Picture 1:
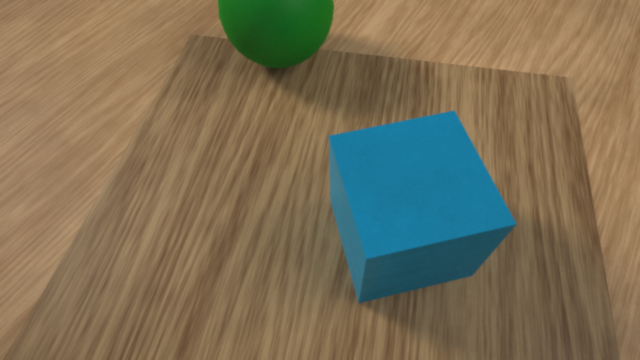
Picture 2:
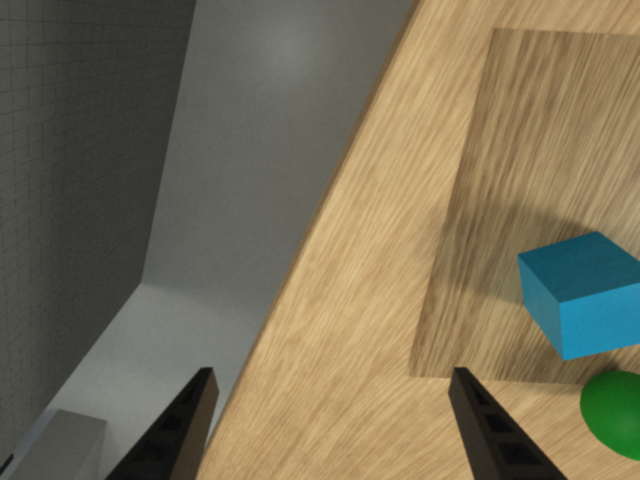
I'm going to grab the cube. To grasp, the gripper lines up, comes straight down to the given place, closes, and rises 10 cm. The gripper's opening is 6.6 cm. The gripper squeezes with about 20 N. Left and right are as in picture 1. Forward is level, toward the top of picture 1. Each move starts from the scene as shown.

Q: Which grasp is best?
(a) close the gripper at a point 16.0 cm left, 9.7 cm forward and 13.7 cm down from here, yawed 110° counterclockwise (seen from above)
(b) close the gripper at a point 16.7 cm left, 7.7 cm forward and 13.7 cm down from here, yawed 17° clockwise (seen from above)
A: (a)

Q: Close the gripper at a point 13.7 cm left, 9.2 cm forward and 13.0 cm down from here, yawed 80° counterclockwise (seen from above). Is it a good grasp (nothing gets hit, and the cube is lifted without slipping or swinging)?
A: No

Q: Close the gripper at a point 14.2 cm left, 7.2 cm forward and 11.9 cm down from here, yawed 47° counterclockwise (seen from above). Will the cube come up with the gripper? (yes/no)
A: no
